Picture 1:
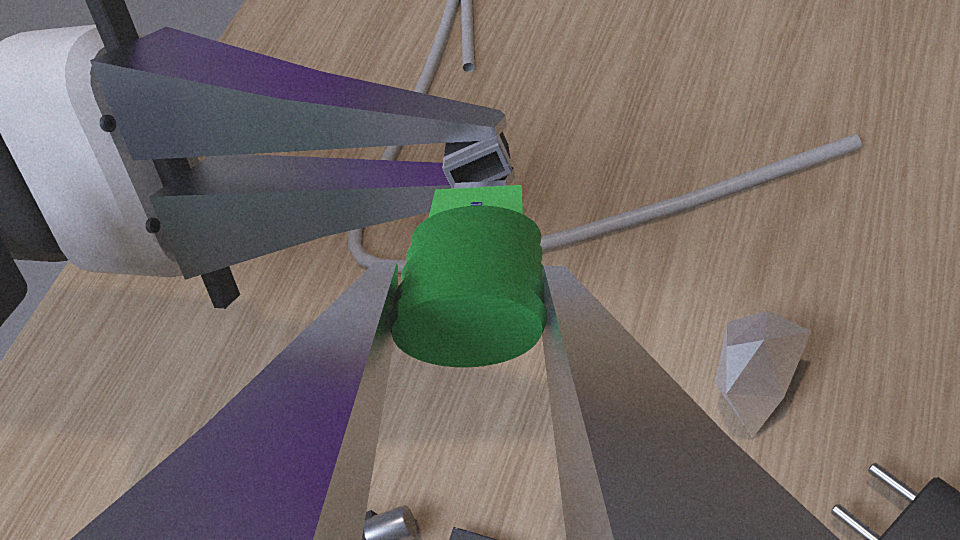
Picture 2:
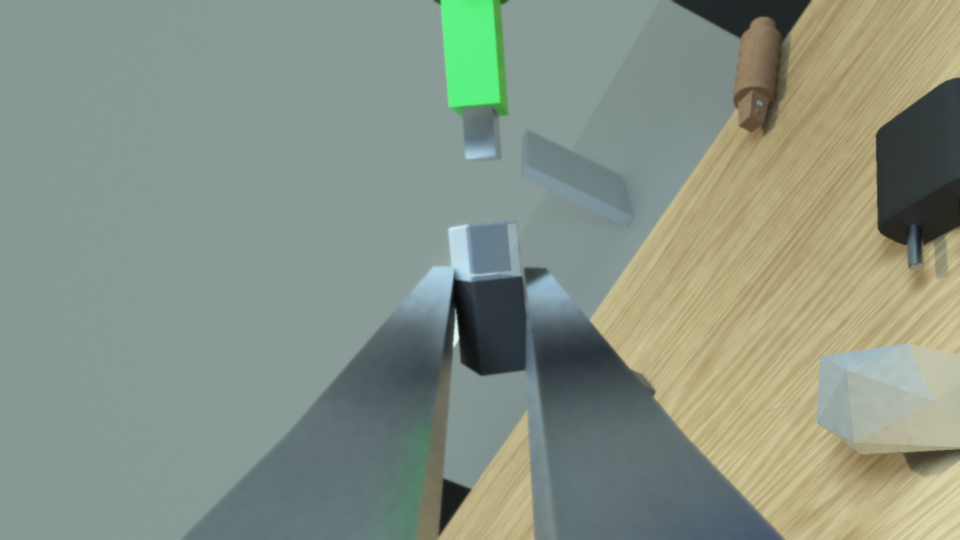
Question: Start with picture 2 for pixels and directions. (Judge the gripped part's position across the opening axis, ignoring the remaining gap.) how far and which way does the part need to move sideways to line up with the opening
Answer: 1.6 mm left

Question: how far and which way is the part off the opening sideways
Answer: 1.6 mm right

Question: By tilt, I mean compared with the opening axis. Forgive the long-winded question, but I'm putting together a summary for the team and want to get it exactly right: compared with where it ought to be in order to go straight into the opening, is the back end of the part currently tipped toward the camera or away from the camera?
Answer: Toward

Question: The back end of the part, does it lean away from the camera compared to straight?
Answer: No

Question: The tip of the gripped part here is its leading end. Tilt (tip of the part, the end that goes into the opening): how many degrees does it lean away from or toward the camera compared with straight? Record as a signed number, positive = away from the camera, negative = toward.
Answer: 3°
